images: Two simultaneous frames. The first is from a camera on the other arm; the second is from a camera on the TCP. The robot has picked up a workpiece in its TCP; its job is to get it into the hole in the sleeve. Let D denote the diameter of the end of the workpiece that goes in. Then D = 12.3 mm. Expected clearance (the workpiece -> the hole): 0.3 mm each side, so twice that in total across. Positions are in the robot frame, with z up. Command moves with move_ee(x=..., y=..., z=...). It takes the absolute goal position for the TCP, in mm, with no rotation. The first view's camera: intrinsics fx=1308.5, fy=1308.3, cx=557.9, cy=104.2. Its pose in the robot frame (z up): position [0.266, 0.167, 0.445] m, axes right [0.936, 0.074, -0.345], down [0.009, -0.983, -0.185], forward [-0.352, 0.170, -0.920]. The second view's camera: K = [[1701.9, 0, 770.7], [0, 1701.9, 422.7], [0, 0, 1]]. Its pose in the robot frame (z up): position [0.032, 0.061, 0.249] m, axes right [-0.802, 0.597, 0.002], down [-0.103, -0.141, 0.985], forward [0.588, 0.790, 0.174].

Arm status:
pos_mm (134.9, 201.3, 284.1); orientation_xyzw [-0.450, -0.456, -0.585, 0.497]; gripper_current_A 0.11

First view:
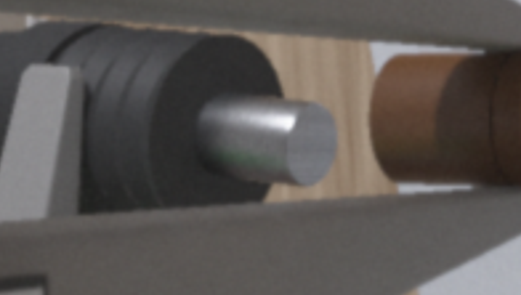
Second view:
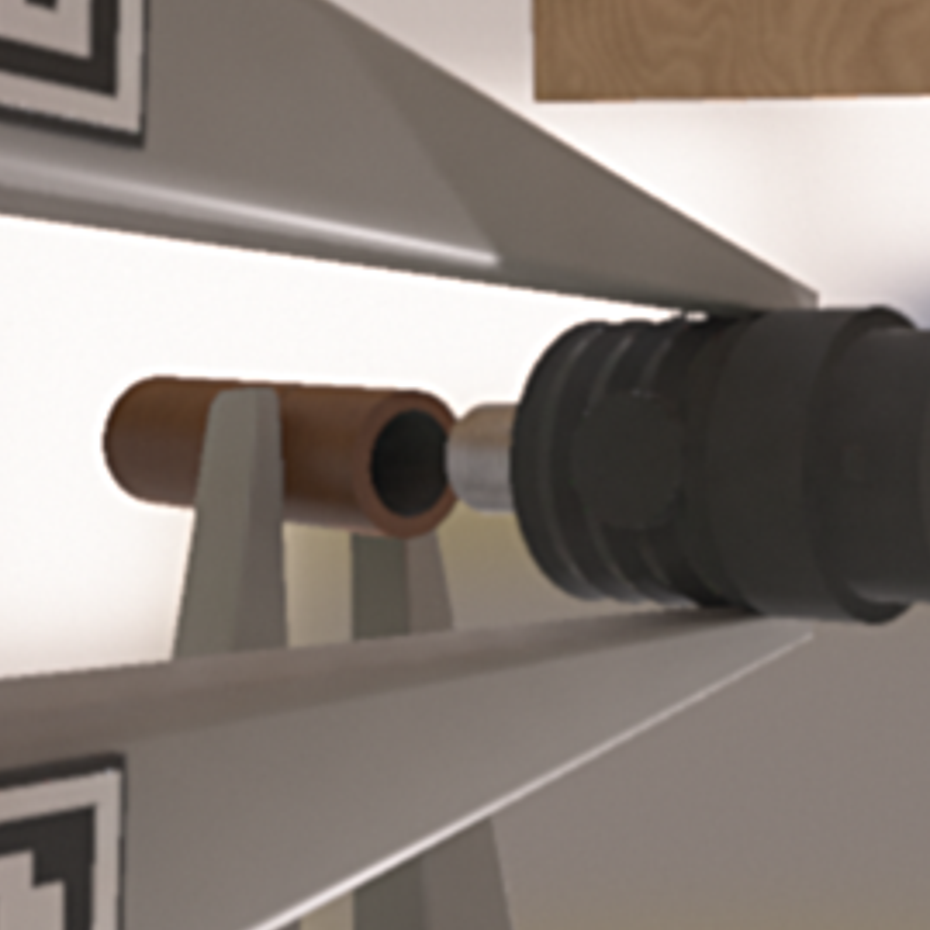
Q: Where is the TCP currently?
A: (134.9, 201.3, 284.1)
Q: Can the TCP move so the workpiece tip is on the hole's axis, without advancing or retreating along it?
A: move_ee(x=134.8, y=204.7, z=286.4)
